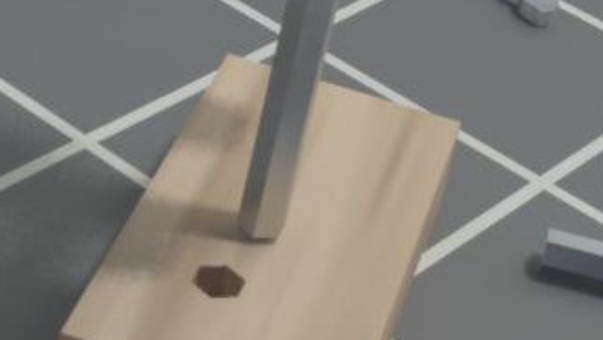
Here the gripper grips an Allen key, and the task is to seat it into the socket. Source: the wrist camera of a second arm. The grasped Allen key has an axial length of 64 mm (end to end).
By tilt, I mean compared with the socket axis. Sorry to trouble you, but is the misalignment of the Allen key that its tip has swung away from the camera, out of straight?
No

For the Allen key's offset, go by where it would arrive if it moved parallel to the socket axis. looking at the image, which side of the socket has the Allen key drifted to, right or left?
right

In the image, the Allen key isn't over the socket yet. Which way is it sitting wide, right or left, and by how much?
Right, 3.5 mm

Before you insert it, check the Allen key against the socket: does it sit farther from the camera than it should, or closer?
Farther
